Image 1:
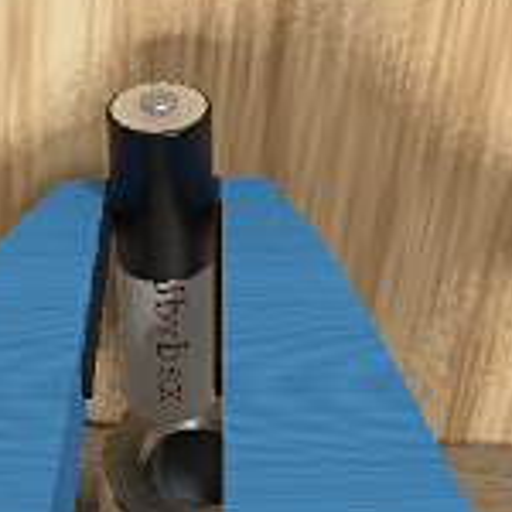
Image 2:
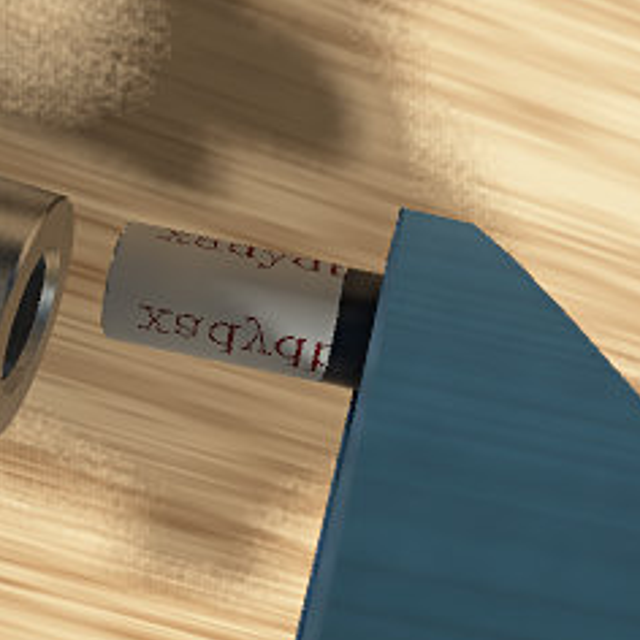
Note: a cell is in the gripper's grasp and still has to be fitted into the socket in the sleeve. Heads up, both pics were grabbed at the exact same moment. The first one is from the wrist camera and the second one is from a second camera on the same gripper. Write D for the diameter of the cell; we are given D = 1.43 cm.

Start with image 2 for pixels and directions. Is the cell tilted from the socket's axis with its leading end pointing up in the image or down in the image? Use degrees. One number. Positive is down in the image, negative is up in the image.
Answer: 5
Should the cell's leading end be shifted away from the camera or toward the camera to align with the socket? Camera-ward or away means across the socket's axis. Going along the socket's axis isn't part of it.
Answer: Toward
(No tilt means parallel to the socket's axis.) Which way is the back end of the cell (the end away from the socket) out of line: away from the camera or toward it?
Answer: Toward it
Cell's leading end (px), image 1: [171, 391]
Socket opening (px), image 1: [198, 460]
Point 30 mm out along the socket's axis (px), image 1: [213, 300]
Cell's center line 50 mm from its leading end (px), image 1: [158, 106]
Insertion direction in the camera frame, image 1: [-0.08, 0.90, 0.42]
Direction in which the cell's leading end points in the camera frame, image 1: [0.01, 0.90, 0.43]
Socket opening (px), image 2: [32, 319]
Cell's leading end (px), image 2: [117, 279]
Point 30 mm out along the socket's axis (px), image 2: [284, 392]
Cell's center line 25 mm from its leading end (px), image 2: [324, 322]
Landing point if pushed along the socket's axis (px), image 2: [55, 260]
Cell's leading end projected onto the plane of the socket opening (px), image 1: [168, 428]
